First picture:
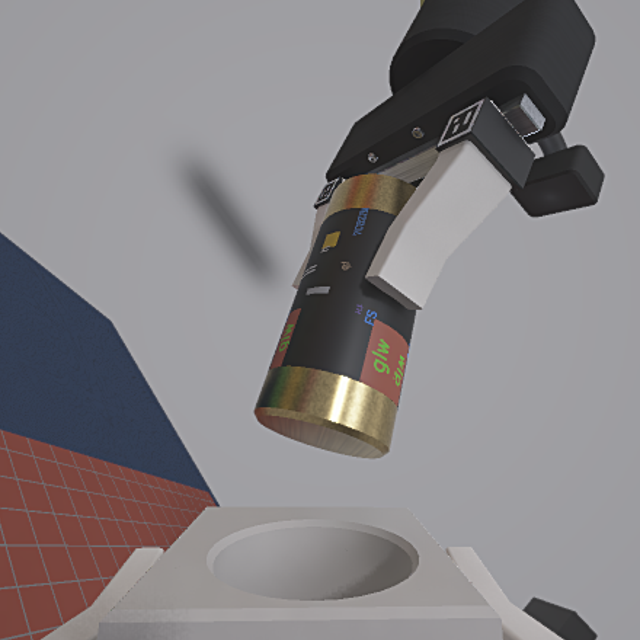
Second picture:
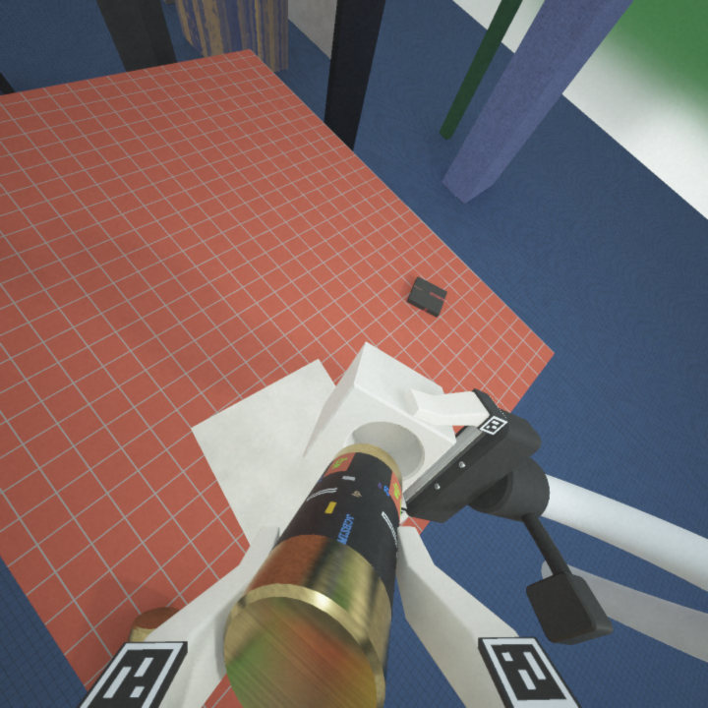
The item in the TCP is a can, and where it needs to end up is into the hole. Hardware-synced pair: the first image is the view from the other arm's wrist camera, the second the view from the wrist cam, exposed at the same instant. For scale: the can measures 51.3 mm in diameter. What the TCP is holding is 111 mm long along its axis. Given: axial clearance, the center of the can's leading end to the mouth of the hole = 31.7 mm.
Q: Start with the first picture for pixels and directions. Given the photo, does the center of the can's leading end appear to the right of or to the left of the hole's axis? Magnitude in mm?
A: 0.7 mm right
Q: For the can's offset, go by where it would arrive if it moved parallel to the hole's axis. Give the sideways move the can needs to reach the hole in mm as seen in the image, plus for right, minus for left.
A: -0.7 mm
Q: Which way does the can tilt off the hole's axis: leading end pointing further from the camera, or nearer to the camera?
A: Nearer
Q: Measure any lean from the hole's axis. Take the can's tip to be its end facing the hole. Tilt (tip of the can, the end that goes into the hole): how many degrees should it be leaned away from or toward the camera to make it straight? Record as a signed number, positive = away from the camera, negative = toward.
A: 15°
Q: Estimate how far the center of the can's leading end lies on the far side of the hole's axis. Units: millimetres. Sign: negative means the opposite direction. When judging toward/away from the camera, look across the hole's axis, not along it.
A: +13.3
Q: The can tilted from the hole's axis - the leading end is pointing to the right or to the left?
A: Left
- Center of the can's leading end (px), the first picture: [318, 438]
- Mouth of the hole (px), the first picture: [314, 550]
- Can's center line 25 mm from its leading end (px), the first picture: [336, 374]
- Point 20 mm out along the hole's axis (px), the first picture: [315, 480]
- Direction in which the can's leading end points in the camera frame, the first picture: [-0.26, 0.84, -0.48]
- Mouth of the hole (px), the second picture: [383, 454]
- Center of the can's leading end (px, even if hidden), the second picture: [364, 478]
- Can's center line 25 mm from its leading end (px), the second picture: [357, 500]
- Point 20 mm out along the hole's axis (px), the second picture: [381, 474]
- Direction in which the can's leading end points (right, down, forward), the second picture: [0.22, -0.07, 0.97]
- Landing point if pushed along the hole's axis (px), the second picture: [369, 445]
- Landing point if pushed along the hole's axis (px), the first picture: [316, 535]
